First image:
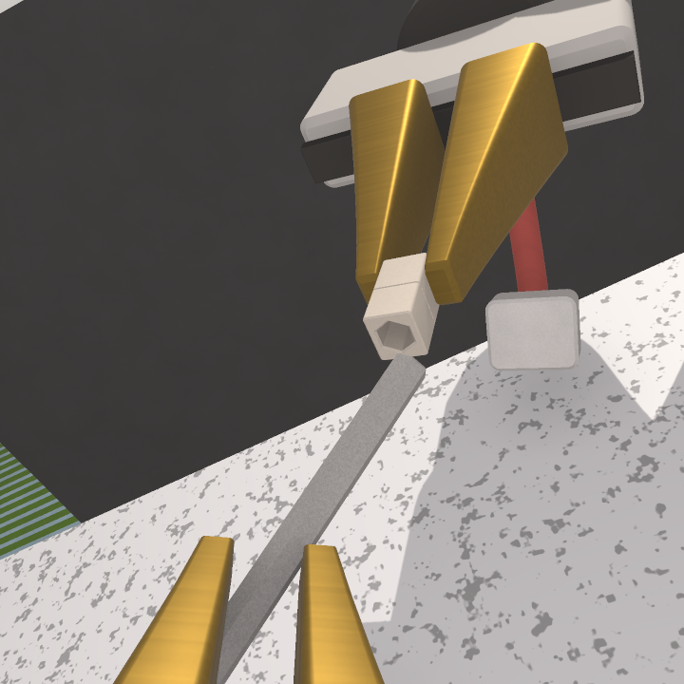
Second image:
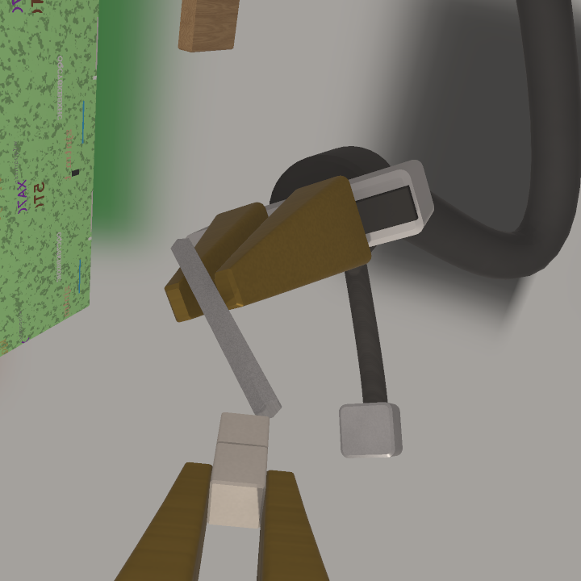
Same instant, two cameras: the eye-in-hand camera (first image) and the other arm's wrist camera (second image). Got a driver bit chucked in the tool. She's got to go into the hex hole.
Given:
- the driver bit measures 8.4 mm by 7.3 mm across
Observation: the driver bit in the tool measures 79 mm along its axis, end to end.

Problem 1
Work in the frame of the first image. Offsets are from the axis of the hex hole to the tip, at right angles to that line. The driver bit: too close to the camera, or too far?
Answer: Too close
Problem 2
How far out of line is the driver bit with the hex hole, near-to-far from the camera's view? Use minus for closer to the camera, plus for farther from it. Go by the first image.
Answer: -3.0 mm
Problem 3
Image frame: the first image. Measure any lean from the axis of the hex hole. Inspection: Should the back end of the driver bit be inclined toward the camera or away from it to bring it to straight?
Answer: The back end should be inclined 23° toward the camera.
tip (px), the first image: (412, 363)
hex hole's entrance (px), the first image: (395, 337)
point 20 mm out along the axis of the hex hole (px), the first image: (377, 398)
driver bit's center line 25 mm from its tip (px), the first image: (350, 456)
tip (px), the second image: (268, 411)
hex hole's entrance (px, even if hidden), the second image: (243, 434)
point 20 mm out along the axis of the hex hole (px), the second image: (248, 387)
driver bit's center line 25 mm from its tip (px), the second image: (235, 348)
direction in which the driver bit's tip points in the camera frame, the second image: [0.42, 0.62, -0.67]
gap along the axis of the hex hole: 10.0 mm
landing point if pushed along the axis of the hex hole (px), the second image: (267, 436)
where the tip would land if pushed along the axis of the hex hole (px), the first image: (420, 334)
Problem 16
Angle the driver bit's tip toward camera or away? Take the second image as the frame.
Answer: toward
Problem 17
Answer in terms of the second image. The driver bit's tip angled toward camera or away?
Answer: away
